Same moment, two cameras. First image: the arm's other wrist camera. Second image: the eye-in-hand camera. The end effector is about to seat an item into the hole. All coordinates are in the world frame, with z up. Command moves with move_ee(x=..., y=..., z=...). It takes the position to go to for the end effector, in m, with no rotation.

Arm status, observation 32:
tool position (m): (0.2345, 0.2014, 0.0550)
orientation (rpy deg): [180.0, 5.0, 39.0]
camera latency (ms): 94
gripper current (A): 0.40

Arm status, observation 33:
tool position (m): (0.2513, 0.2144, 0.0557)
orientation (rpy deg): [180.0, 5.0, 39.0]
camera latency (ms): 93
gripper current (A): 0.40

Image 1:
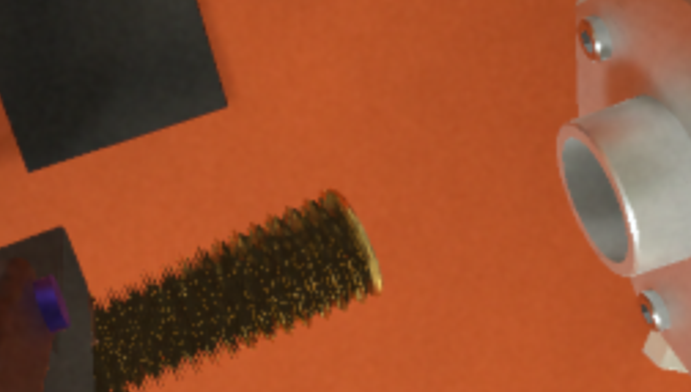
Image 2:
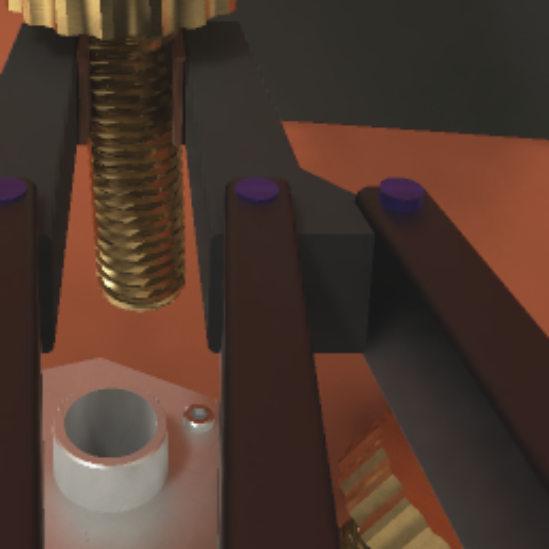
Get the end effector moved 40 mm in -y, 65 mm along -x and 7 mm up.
move_ee(x=0.1863, y=0.1744, z=0.0627)
